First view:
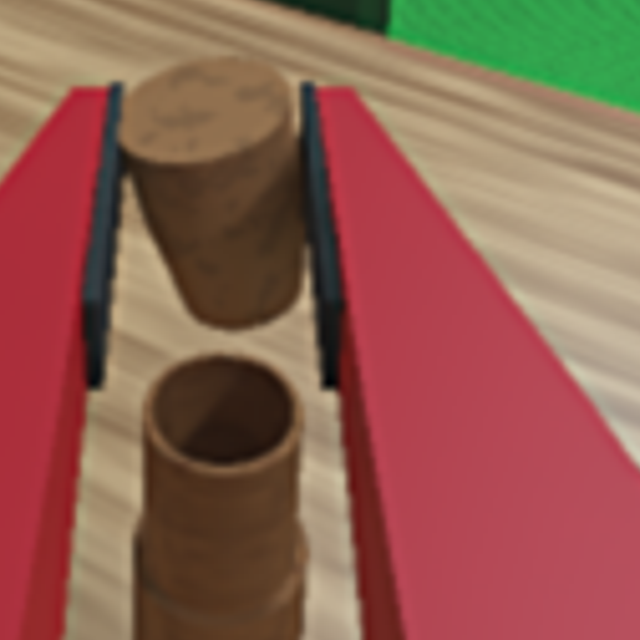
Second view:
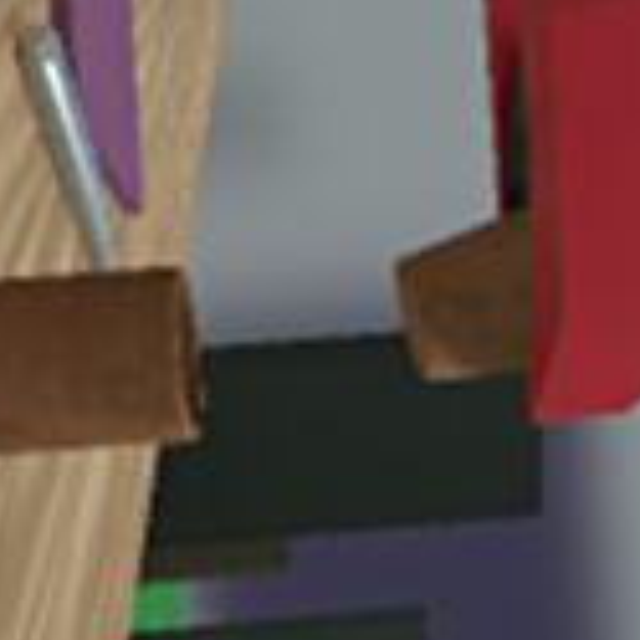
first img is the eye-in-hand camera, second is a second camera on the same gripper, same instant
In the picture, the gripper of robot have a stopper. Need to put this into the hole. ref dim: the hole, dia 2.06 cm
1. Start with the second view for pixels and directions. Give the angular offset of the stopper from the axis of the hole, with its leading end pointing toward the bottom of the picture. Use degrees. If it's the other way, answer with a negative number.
10
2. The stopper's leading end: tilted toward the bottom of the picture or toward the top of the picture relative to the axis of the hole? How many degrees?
Down, 10°
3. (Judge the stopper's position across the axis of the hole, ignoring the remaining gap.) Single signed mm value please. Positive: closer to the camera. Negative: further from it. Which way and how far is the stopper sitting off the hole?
7.6
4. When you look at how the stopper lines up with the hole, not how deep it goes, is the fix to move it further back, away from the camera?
Yes
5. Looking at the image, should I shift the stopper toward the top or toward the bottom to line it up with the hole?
Shift it toward the bottom of the image.
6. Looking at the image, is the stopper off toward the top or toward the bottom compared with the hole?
It's off toward the top of the image.
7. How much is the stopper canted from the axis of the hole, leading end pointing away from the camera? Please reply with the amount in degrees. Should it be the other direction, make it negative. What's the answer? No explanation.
-5
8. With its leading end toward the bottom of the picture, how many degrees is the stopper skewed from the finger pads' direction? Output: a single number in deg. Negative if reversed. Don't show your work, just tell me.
11
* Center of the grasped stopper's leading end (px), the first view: (243, 285)
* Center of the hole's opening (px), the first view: (223, 408)
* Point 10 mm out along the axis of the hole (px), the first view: (224, 355)
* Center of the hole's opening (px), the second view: (189, 352)
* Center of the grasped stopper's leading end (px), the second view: (412, 320)
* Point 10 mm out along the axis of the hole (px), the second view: (265, 346)
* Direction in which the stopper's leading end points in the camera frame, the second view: [-0.96, 0.26, -0.14]
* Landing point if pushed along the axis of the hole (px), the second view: (180, 338)
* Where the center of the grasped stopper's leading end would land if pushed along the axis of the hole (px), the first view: (238, 451)
